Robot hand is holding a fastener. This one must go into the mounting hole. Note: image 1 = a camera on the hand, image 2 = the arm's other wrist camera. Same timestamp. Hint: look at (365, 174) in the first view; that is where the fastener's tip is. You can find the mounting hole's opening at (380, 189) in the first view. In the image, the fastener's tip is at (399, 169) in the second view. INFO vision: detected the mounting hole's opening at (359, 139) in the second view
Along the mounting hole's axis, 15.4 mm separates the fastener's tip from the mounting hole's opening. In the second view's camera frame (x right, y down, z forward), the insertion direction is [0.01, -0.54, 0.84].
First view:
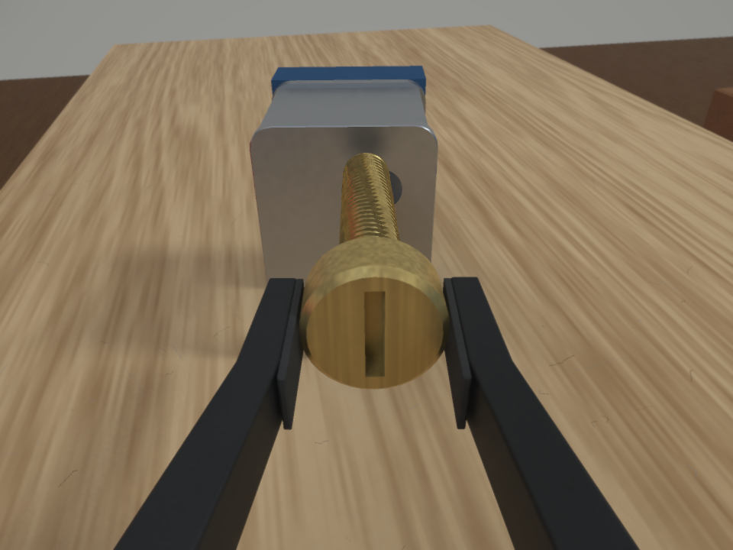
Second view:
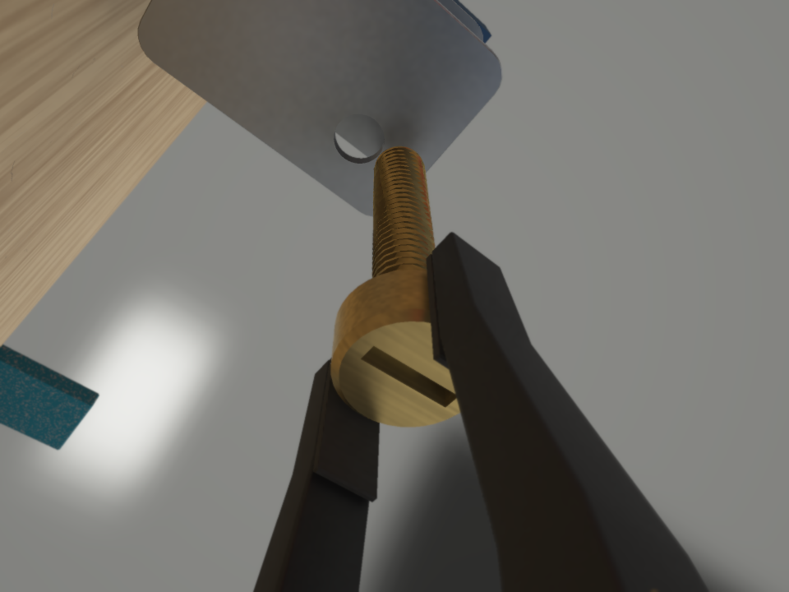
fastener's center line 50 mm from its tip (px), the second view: (404, 256)
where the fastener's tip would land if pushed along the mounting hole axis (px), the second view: (399, 151)
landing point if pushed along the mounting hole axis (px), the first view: (366, 157)

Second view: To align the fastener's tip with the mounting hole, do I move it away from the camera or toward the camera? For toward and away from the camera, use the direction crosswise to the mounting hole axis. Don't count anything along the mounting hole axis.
toward

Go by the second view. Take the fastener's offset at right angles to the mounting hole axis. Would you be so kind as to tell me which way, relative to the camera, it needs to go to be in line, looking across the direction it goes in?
Toward the camera

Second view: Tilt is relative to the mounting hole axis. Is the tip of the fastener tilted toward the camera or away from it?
toward

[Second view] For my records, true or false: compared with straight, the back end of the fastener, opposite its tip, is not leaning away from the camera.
False
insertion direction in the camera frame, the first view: [0.01, -0.55, 0.83]

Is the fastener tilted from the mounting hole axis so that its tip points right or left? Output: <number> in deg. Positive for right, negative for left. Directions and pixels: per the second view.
-2.1

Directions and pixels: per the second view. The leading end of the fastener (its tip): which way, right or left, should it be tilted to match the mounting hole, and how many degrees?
Right, 2.1°
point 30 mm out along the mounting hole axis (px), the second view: (352, 173)
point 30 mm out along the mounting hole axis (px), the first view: (381, 228)

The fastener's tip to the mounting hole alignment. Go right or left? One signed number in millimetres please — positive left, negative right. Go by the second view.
14

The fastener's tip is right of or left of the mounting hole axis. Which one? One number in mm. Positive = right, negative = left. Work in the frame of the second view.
14
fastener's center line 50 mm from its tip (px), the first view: (369, 240)
